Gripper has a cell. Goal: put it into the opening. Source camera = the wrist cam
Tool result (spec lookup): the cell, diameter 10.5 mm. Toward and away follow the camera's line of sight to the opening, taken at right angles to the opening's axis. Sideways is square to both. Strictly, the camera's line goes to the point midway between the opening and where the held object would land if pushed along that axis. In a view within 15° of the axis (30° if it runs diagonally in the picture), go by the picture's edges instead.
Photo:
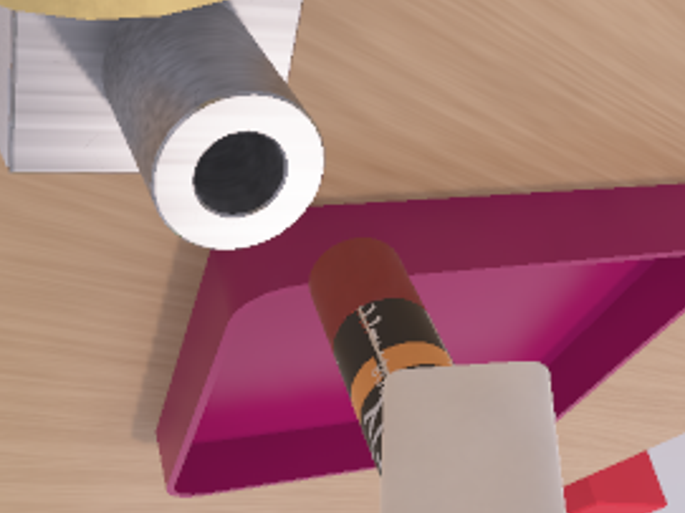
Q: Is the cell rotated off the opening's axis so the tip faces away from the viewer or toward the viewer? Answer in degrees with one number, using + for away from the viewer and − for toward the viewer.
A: 6
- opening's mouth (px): [241, 175]
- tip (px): [354, 276]
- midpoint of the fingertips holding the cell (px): [476, 480]
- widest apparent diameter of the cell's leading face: 92 px
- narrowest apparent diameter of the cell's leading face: 73 px
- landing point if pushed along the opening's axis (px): [281, 162]
